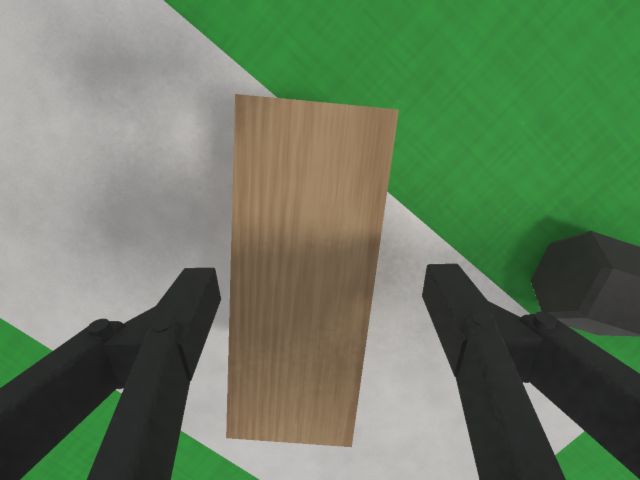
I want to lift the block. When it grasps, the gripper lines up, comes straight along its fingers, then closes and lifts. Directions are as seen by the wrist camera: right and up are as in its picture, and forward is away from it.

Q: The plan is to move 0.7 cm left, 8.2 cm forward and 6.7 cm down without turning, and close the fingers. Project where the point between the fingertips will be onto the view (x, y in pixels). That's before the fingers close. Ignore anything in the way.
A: (308, 386)

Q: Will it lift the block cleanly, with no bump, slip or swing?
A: No.

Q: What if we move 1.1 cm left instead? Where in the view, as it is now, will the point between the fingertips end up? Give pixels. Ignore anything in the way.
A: (286, 282)

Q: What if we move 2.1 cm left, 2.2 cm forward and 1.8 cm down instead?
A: (266, 323)

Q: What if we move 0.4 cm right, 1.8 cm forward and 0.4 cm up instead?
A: (331, 267)

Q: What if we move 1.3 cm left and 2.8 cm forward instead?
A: (288, 274)
